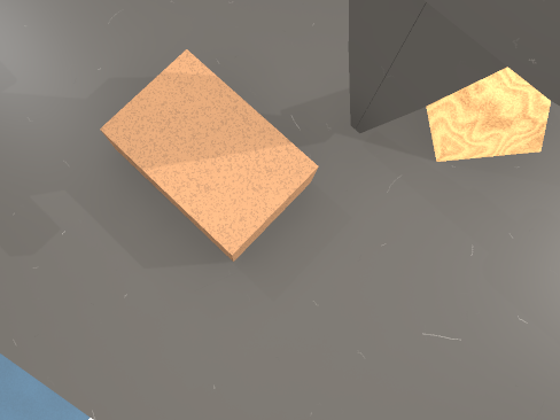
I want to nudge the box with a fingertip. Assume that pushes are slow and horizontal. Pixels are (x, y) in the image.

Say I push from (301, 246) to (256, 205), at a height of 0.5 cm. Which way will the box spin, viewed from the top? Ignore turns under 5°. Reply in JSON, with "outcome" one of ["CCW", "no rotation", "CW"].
{"outcome": "no rotation"}
